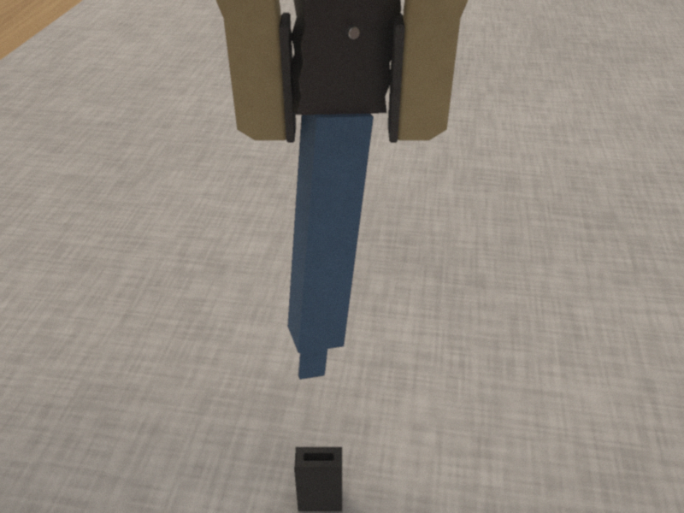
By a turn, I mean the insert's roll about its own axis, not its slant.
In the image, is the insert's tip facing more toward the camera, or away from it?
away

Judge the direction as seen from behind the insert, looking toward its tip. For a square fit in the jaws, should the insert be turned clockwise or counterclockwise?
clockwise

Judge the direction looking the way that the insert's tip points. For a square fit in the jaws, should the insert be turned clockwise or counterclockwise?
clockwise
